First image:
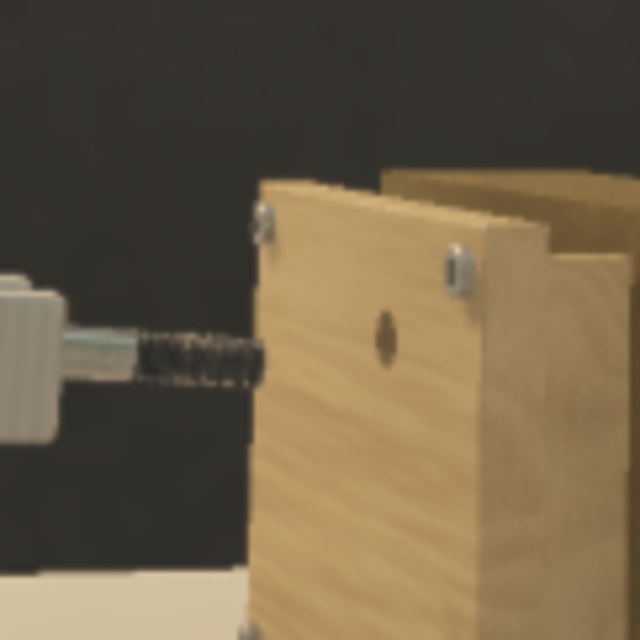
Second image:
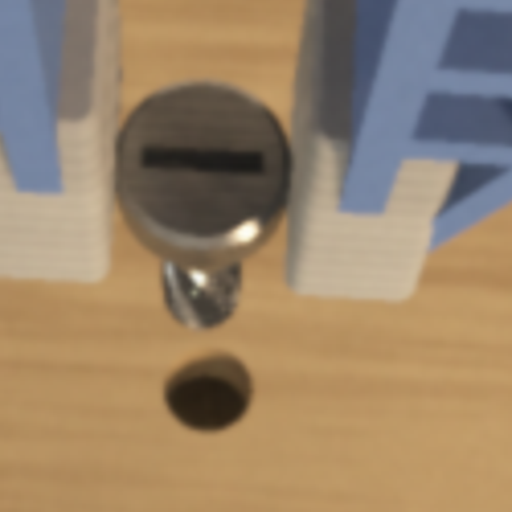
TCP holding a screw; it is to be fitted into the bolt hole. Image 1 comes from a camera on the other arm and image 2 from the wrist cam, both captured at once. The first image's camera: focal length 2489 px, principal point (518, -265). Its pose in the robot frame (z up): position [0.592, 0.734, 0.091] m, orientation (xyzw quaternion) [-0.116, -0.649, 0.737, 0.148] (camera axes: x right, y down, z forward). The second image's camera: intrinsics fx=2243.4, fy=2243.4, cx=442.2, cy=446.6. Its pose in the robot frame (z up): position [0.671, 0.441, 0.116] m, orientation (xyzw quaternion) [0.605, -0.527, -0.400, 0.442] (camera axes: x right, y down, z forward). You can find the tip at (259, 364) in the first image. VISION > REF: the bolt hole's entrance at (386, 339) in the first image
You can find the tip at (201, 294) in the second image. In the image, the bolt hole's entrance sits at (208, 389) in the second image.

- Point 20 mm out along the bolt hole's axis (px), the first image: (227, 343)
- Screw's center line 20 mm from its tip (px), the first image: (95, 353)
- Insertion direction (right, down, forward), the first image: [0.93, 0.07, 0.36]
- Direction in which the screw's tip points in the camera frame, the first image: [0.92, 0.16, 0.36]
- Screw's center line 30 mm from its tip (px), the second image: (203, 170)
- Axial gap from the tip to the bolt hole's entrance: 16.2 mm
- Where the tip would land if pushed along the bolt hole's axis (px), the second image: (197, 361)
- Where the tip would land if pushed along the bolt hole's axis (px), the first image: (388, 361)

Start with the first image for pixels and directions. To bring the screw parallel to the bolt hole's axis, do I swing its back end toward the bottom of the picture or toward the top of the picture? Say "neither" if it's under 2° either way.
Down

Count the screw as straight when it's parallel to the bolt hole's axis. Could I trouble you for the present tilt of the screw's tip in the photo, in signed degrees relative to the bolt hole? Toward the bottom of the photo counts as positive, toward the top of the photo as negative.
+5°

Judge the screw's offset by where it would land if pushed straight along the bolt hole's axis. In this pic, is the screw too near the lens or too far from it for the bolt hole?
Too near

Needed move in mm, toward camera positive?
-0.7 mm

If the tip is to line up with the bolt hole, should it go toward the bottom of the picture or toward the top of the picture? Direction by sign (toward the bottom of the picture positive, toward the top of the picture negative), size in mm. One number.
-2.5

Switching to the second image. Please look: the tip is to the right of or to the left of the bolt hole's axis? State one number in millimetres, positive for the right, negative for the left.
-1.0

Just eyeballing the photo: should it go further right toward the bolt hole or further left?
It should go further right.
